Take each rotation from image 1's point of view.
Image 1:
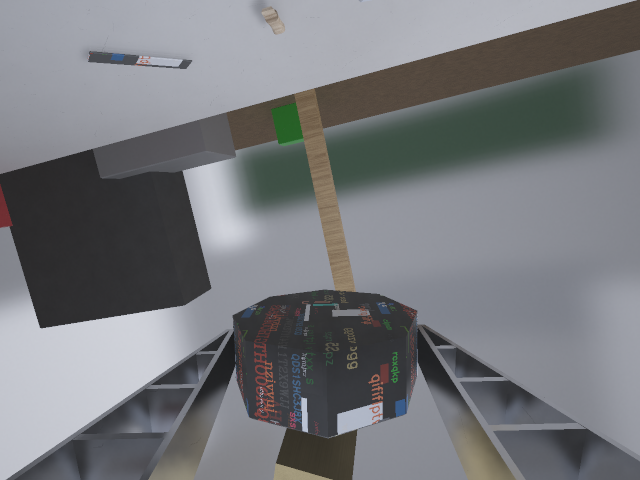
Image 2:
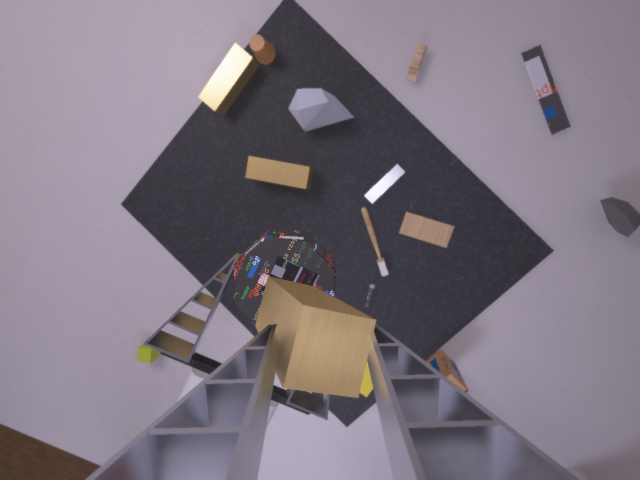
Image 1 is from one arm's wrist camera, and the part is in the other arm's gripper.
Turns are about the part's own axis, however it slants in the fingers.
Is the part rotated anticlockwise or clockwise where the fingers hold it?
anticlockwise
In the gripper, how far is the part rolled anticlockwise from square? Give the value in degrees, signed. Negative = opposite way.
16
